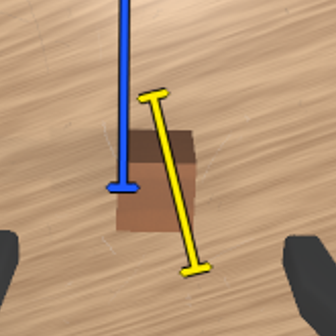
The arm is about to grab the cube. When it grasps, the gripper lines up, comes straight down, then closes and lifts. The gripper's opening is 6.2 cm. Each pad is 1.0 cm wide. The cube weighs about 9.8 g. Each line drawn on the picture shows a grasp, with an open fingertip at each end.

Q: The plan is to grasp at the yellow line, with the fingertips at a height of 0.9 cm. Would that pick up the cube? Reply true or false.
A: true
